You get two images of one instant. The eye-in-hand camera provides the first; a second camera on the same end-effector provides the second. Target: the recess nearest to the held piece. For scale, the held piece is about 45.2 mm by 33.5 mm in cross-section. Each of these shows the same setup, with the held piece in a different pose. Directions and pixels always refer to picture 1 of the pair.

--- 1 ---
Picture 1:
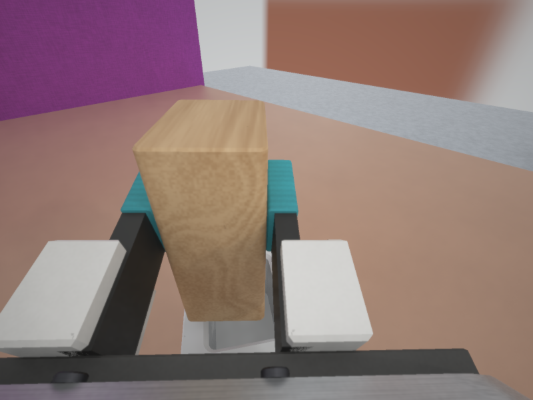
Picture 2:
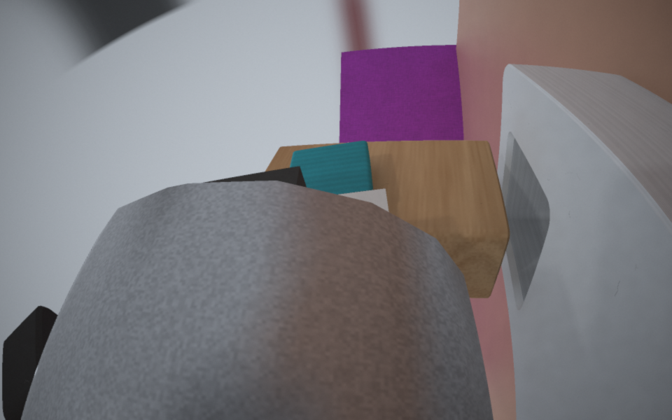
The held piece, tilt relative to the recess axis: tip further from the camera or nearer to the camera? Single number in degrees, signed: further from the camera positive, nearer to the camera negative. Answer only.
0
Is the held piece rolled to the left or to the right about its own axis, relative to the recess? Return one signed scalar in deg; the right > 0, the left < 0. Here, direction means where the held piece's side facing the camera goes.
-9
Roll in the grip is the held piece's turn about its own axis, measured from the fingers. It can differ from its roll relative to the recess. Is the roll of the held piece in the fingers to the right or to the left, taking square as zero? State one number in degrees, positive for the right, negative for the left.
0
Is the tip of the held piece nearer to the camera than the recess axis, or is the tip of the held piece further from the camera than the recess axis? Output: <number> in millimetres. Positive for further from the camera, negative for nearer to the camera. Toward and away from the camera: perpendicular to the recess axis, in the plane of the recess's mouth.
+6
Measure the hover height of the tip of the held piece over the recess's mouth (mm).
7 mm

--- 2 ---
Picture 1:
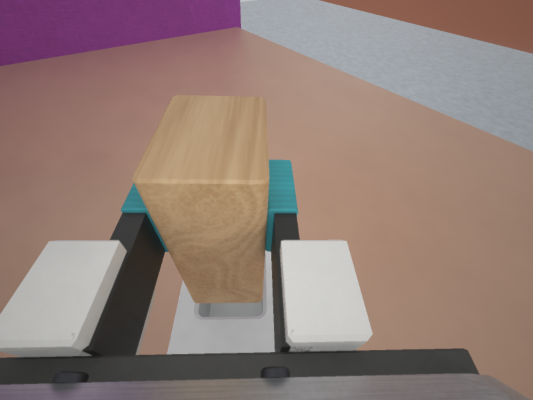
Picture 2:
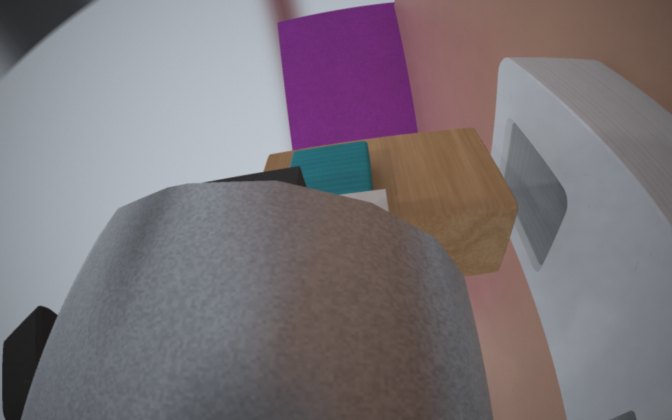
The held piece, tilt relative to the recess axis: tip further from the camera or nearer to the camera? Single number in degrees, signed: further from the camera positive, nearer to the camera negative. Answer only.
0
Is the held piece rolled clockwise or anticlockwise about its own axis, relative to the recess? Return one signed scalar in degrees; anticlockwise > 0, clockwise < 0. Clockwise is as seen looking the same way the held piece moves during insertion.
0
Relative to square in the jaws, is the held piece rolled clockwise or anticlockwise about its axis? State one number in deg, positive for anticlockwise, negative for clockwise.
0
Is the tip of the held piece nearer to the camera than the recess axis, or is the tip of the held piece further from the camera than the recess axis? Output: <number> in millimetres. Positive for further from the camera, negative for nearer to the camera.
0
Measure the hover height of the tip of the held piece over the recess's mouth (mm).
15 mm
